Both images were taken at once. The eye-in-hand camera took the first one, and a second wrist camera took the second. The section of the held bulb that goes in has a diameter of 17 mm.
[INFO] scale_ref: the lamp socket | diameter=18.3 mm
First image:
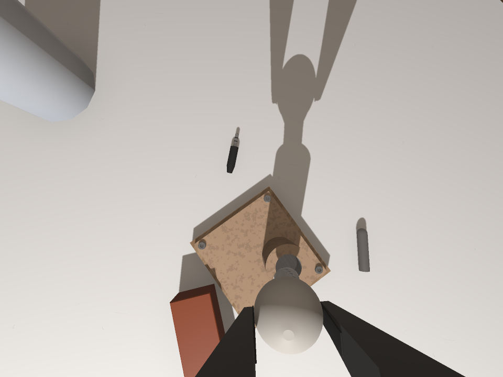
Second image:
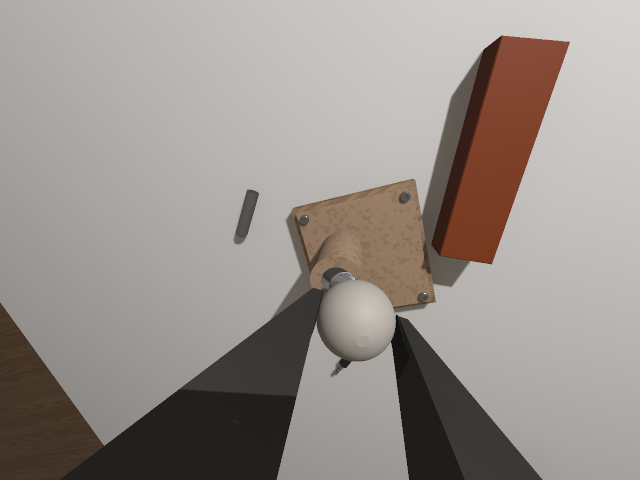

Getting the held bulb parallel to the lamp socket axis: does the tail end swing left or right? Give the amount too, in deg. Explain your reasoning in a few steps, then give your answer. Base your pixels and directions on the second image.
Leading end at (343, 285)
50 mm back along its center line: (361, 335)
If it were straight, that would be at (336, 345)
The difference has a component of 23.0 px right
At about 2.64 px/mm, that's 23.0 / 2.64 = 8.7 mm
Its tail end leans asin(8.7 / 50) = 10° that way, so its leading end points left
Answer: 10 degrees left
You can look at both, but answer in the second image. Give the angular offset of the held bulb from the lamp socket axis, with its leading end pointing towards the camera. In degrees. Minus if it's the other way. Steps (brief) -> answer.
Leading end at (343, 285)
50 mm back along its center line: (361, 335)
If it were straight, that would be at (336, 345)
The difference has a component of 12.3 px towards the camera
At about 2.19 px/mm, that's 12.3 / 2.19 = 5.6 mm
Its tail end leans asin(5.6 / 50) = 6° that way, so its leading end points away from the camera
Answer: -6
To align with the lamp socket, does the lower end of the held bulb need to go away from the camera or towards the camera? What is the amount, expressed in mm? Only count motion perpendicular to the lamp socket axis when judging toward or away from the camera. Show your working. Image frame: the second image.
The second image: leading end at (343, 285), lamp socket at (336, 281)
The first image: leading end at (286, 279), lamp socket at (288, 267)
Let g be the gap along the axis, d the offset away from the second image's camera, and s the offset to the right in the second image
s ≈ 4.4 mm
In the second image it looks 1.6 mm out along the axis: 0.45 g + 0.89 d - 0.03 s = 1.6
In the first image it looks 5.0 mm out along the axis: 0.27 g - 0.9 d - 0.35 s = 5.0
Solving: g = 11.4 mm, d = -3.8 mm
Answer: 3.8 mm away
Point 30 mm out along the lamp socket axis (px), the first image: (297, 279)
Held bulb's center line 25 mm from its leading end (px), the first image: (287, 299)
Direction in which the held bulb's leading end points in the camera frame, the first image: [0.14, -0.05, 0.99]
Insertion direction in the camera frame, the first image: [0.00, 0.11, 0.99]
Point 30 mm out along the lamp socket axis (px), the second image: (331, 308)
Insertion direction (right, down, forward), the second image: [0.14, -0.31, 0.94]
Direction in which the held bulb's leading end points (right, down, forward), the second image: [-0.05, -0.22, 0.97]
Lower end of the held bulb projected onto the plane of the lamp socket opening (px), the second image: (344, 276)
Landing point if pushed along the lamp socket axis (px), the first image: (284, 274)
